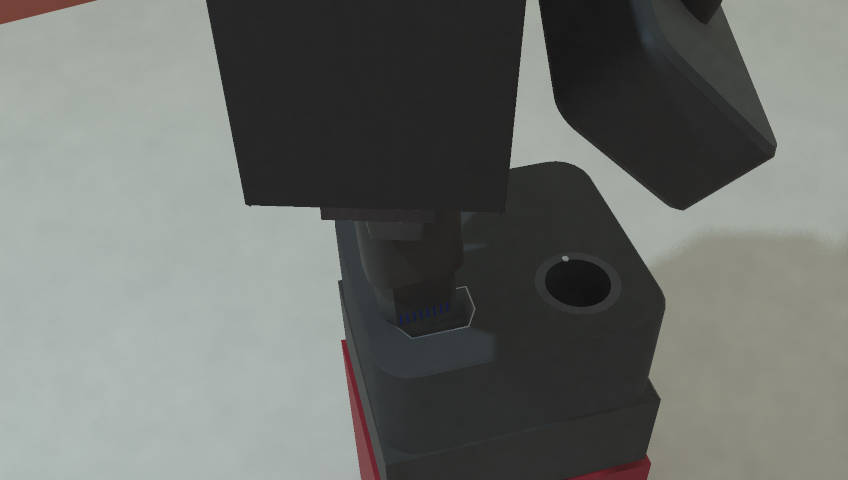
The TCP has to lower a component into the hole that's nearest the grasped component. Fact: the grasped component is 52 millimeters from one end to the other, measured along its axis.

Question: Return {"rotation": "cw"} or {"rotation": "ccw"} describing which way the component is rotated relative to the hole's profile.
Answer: {"rotation": "ccw"}

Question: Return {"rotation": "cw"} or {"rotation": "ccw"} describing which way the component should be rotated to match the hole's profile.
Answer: {"rotation": "cw"}

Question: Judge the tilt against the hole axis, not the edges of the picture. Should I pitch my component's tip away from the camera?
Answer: Yes.

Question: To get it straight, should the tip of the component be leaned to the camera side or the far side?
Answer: Lean it 3° to the far side.

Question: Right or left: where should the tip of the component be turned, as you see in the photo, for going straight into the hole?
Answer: left

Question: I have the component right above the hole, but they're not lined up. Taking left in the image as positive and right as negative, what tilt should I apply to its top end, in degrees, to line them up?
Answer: -3°

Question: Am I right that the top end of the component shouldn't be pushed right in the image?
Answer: No

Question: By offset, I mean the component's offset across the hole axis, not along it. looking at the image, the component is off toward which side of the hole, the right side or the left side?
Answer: the left side

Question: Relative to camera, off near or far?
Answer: Far

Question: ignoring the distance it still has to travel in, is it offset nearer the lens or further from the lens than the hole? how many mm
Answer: further from the lens, 1.5 mm
